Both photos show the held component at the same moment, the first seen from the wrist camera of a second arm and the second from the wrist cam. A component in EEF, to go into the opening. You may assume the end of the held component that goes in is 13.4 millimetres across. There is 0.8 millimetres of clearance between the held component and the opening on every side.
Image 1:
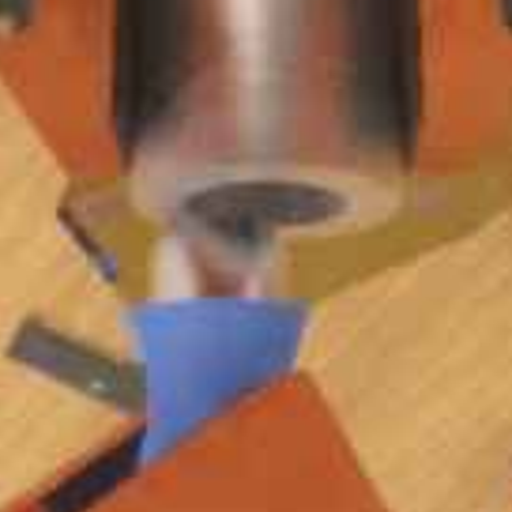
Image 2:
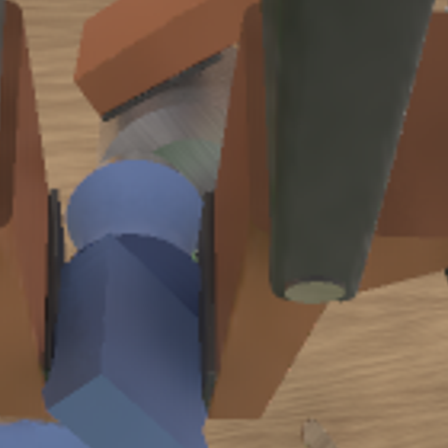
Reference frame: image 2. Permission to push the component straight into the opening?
No. Tilt the component's rear end 2° to the near side, pivoting on its tip. Move the component 6.9 mm right and 1.3 mm to the far side. Then slide it straight in.
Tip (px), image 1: (218, 225)
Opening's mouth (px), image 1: (266, 205)
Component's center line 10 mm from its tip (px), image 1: (219, 329)
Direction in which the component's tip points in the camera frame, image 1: [-0.02, -0.97, 0.22]
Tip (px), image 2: (137, 184)
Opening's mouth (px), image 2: (191, 190)
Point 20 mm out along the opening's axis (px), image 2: (197, 273)
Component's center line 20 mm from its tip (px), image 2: (133, 273)
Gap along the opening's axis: 0.4 mm
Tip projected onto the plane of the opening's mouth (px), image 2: (137, 183)
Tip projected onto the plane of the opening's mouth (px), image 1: (218, 221)

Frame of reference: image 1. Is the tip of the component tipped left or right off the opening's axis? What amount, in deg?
1° left
